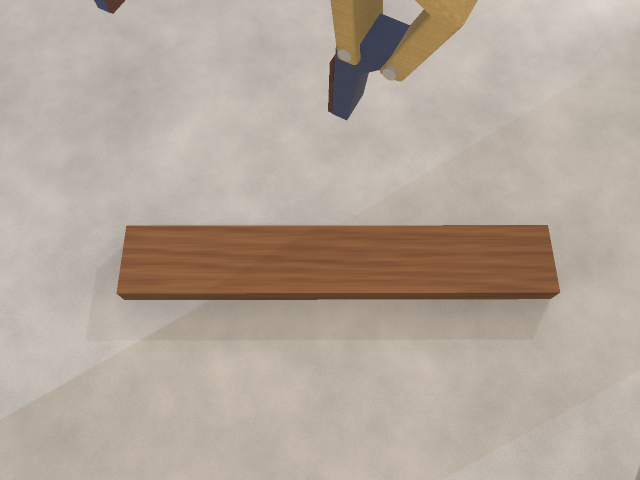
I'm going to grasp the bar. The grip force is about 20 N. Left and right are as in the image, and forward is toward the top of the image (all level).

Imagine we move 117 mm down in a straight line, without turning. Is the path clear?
Yes
